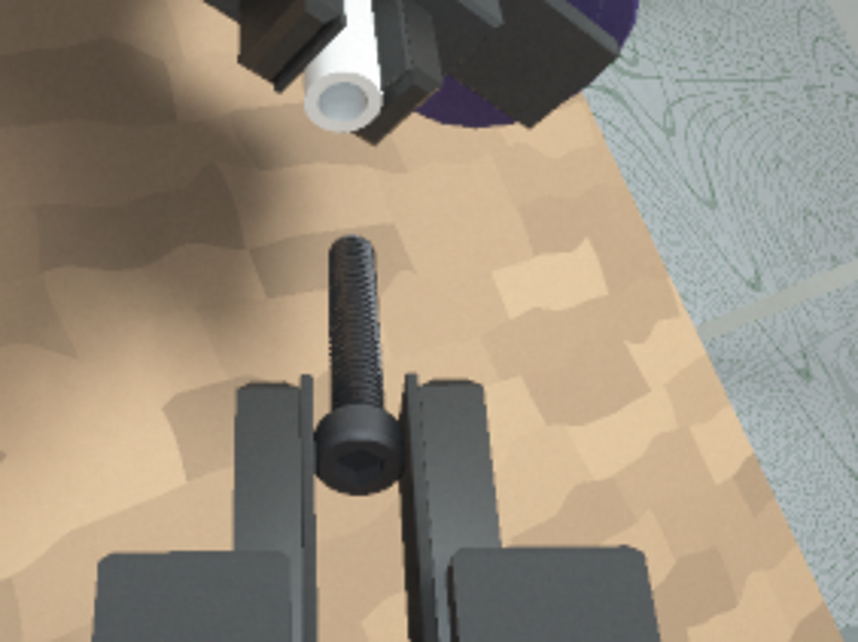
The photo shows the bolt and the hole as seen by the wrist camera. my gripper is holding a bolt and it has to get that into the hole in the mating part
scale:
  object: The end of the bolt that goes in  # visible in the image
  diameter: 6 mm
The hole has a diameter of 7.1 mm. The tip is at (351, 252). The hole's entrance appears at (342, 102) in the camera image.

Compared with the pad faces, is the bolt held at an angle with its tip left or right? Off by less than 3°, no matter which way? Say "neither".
neither

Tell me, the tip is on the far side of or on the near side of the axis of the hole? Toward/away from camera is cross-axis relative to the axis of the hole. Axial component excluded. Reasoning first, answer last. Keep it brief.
Tip at (351, 252), hole at (342, 102)
Gap along the axis ≈ 27.2 mm
Pushed straight in, it lands at (341, 112)
Its miss has a component of 10.1 px to the far side
Scale that way ≈ 5.51 px/mm
Offset = 10.1 / 5.51 = 1.8 mm
Answer: Far side

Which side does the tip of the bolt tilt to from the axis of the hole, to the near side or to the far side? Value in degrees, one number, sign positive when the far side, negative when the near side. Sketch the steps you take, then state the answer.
If it were straight, the bolt would be seen about 47° from end-on
It's seen about 35° from end-on
Its tail end leans 47 - 35 = 12° to the near side, so its tip points to the far side
Answer: 12
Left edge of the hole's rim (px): (318, 104)
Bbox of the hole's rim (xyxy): [317, 82, 367, 121]
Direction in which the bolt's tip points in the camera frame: [0.02, -0.60, 0.80]
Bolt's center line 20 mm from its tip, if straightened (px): (361, 381)
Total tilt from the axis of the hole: 12°
